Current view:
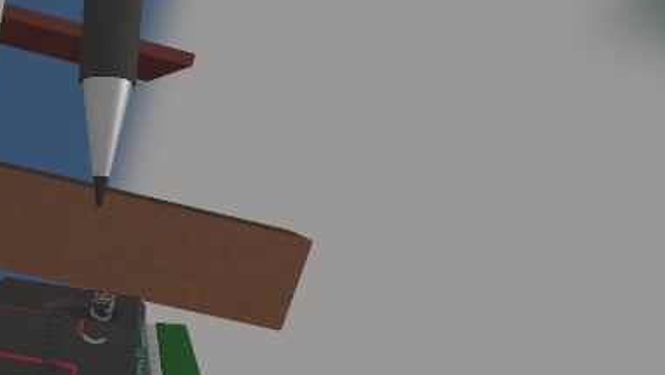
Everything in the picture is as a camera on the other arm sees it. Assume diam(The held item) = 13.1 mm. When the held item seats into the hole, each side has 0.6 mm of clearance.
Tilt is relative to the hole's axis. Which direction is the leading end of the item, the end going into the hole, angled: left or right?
right
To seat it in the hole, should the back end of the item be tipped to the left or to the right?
right
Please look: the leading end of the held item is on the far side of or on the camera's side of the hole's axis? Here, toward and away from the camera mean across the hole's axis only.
far side
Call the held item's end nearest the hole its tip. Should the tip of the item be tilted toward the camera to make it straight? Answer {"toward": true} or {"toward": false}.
{"toward": false}
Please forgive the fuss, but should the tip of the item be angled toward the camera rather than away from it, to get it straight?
No
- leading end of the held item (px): (98, 207)
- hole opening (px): (84, 309)
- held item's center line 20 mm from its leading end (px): (104, 118)
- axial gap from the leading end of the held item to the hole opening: 19.0 mm
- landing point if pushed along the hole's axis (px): (87, 286)
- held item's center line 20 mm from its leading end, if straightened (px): (111, 118)
